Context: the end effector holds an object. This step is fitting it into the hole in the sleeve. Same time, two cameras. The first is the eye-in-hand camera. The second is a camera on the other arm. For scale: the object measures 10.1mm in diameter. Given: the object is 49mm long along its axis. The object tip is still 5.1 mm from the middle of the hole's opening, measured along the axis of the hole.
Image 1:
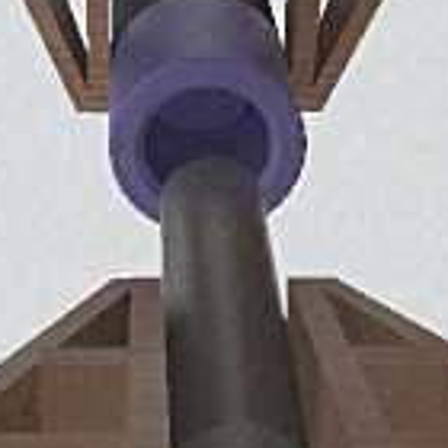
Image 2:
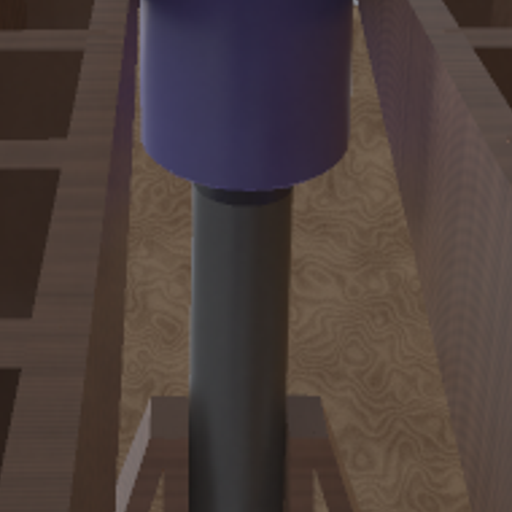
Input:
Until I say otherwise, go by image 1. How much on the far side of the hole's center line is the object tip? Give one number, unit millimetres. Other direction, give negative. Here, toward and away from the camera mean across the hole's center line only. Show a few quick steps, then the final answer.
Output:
Image 1: tip at (211, 199), hole at (208, 150)
Image 2: tip at (243, 169), hole at (244, 136)
Let g be the gap along the axis, d the offset away from image 1's camera, and s the offset to the right in image 1
s ≈ -0.3 mm
In image 1 it looks 4.9 mm out along the axis: 0.43 g + 0.9 d = 4.9
In image 2 it looks 3.1 mm out along the axis: 0.88 g - 0.47 d + 0.03 s = 3.1
Solving: g = 5.1 mm, d = 3.0 mm
Answer: 3.0

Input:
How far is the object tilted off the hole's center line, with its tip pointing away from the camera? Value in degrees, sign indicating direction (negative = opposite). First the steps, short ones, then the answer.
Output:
Tip at (211, 199)
30 mm back along its center line: (226, 353)
If it were straight, that would be at (232, 371)
The difference has a component of 18.4 px towards the camera
At about 10.48 px/mm, that's 18.4 / 10.48 = 1.8 mm
Its rear end leans asin(1.8 / 30) = 3° that way, so its tip points away from the camera
Answer: 3
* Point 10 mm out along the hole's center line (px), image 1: (213, 194)
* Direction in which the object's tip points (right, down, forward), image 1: [0.00, -0.40, 0.92]
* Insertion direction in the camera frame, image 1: [-0.02, -0.45, 0.89]
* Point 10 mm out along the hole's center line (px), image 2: (243, 230)
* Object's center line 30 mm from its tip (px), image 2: (236, 441)
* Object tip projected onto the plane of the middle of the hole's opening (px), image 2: (244, 122)
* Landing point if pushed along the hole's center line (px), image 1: (208, 176)
